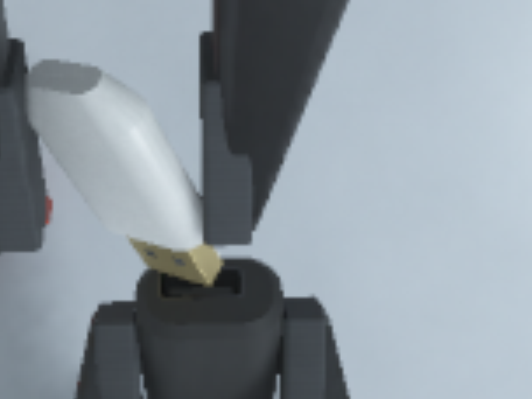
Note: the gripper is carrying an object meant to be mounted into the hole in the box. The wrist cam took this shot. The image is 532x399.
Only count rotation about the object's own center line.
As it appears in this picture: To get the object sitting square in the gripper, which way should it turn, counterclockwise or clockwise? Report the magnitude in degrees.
31° counterclockwise
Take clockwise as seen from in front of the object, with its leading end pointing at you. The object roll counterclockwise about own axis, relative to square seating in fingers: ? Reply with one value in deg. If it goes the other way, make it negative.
31
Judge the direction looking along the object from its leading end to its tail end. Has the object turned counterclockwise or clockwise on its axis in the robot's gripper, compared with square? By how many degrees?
31° counterclockwise
